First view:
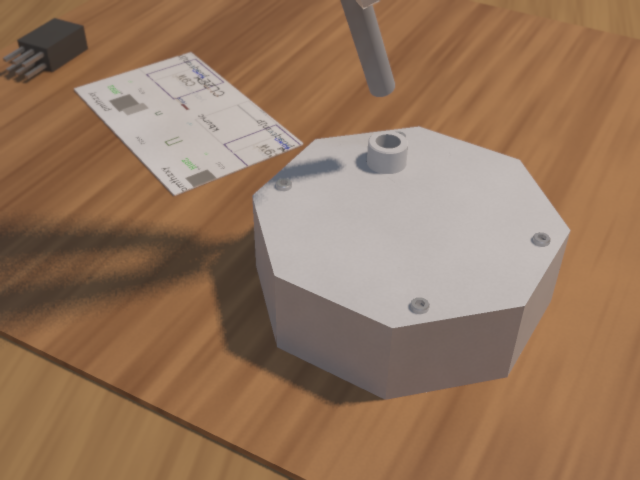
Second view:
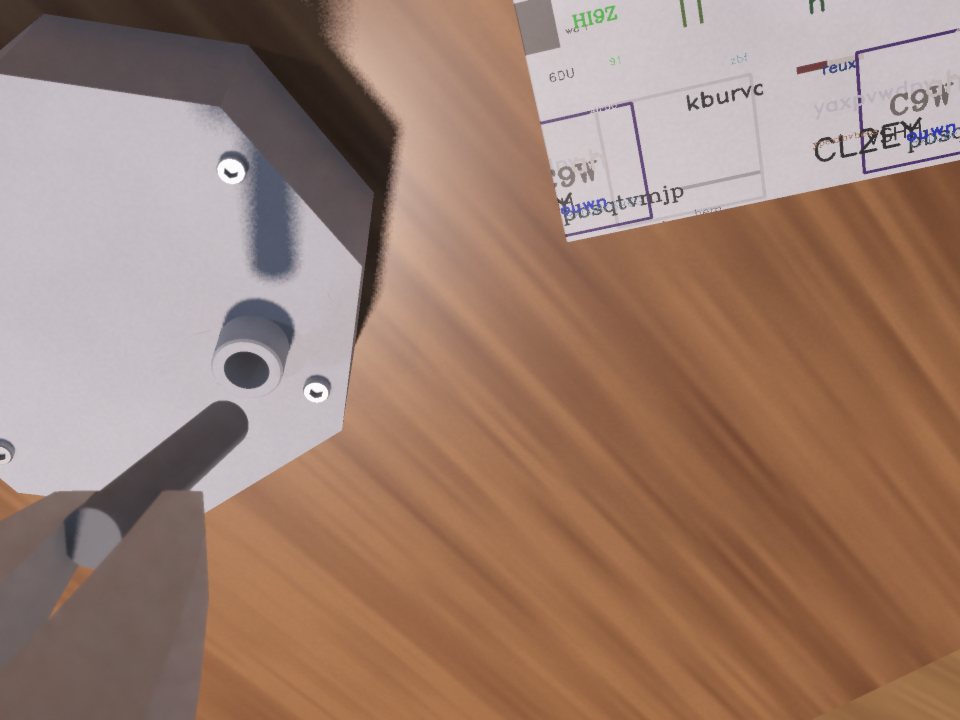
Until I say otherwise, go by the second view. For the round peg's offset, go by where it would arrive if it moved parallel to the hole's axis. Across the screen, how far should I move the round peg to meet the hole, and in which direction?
0.9 mm to the right

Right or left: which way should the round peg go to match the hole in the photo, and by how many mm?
Right, 0.9 mm

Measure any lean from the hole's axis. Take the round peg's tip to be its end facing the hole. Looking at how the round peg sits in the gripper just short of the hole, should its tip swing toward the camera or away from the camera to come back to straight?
Its tip should swing 18° toward the camera.

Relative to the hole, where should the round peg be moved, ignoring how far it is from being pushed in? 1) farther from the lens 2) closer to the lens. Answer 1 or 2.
1

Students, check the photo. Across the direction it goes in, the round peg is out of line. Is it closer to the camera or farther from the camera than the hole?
Closer

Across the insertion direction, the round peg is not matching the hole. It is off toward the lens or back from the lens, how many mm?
Toward the lens, 3.0 mm.

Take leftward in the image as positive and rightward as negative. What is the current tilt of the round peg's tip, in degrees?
-13°

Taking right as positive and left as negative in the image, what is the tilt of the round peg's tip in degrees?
13°
